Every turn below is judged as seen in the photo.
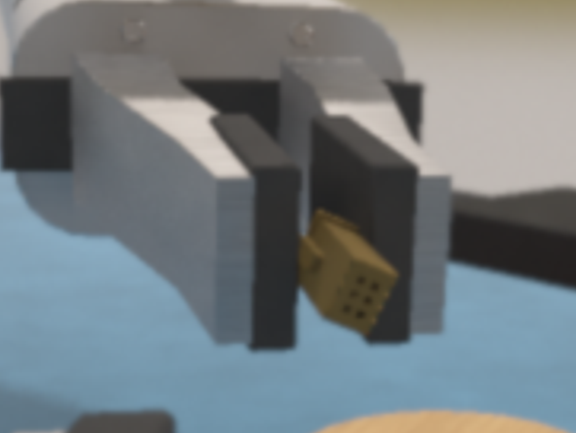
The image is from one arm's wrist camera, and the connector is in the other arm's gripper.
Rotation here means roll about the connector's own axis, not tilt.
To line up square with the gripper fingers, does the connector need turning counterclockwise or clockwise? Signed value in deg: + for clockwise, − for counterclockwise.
-25
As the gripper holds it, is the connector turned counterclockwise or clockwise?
clockwise
